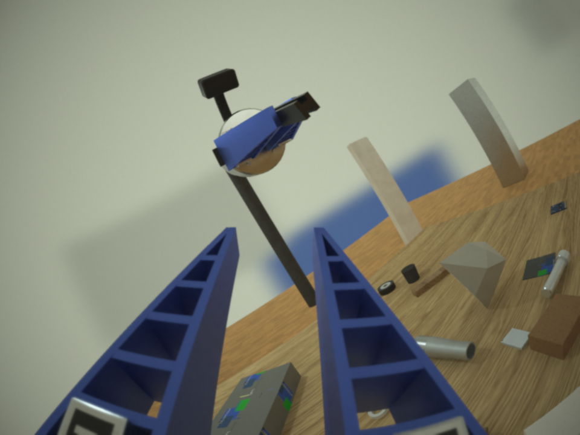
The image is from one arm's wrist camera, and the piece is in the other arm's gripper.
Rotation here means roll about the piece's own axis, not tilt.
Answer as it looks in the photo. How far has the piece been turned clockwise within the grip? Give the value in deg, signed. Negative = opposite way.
-19
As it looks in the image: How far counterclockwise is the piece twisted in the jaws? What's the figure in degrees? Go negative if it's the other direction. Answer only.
19
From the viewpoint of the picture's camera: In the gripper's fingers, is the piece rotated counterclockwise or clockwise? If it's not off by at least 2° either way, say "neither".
counterclockwise
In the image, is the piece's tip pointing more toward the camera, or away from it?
toward
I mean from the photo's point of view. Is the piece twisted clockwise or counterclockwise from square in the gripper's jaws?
counterclockwise
